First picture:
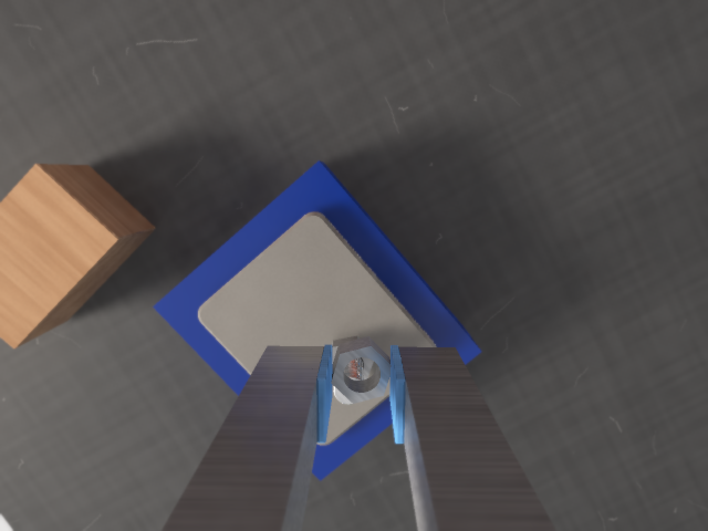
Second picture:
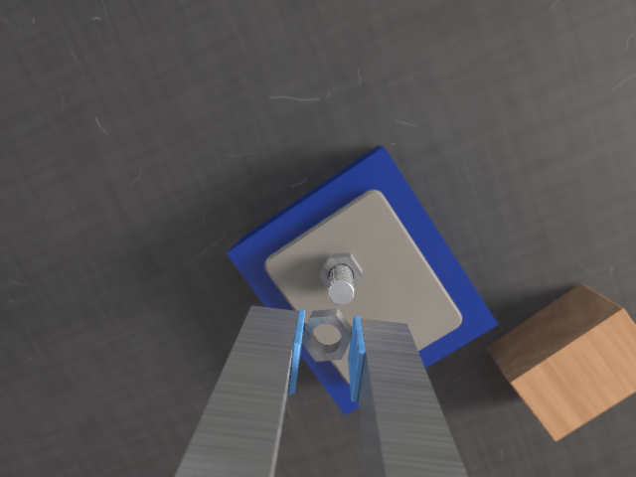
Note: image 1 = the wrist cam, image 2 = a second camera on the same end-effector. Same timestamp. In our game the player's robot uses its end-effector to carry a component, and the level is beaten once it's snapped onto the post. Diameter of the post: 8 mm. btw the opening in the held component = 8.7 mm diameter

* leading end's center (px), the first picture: (359, 363)
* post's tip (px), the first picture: (348, 390)
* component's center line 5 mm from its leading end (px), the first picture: (361, 372)
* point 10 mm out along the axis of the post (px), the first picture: (348, 407)
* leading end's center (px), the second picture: (327, 330)
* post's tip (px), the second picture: (341, 293)
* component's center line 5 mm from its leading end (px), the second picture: (326, 336)
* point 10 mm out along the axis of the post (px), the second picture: (341, 304)
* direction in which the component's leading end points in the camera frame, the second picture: [0.09, -0.16, 0.98]
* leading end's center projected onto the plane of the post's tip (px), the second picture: (328, 322)
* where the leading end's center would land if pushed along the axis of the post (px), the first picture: (359, 355)

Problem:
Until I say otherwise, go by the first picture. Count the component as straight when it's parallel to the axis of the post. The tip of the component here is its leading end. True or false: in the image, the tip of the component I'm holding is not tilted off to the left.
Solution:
False

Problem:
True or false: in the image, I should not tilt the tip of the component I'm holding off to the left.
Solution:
True

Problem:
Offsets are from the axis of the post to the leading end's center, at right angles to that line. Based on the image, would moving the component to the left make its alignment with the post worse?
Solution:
No

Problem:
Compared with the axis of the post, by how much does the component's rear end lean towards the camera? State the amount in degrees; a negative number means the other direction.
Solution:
-2.4

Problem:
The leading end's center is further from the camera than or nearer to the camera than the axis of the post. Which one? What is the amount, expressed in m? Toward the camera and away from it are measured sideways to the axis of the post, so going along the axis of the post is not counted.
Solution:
nearer, 0.0096 m

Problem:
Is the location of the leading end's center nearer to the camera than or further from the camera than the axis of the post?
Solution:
nearer

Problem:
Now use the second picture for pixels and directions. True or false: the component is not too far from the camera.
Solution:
False

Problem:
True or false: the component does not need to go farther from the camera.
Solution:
True

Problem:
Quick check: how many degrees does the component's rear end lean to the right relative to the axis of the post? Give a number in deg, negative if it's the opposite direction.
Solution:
-3.5
